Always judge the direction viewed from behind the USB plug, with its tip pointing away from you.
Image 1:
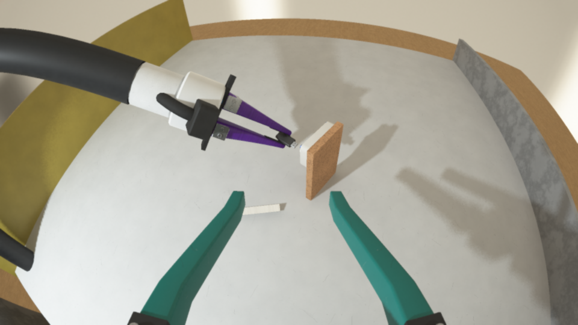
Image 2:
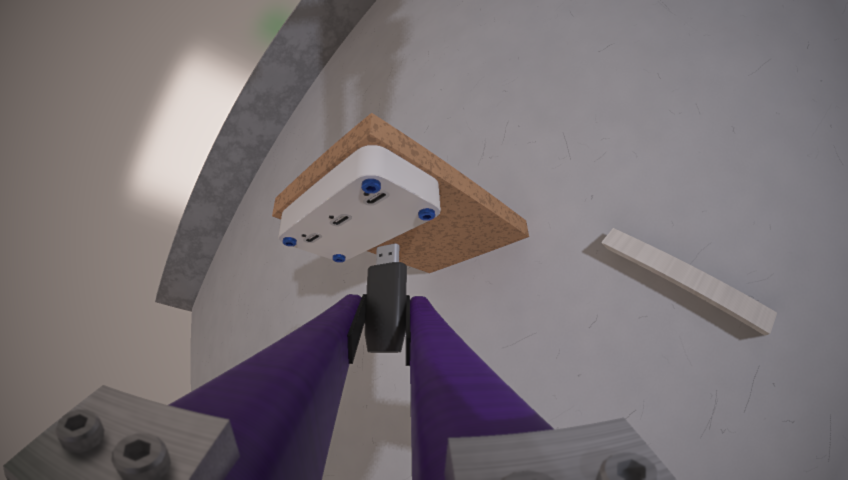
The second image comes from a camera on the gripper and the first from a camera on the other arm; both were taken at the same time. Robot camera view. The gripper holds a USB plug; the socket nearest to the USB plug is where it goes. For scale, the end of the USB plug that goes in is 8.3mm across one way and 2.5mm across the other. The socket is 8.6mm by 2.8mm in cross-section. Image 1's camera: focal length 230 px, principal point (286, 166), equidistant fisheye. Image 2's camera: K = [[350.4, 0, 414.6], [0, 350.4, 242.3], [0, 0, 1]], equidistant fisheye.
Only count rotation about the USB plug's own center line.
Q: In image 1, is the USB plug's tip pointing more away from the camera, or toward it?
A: Toward

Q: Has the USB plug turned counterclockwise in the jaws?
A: Yes
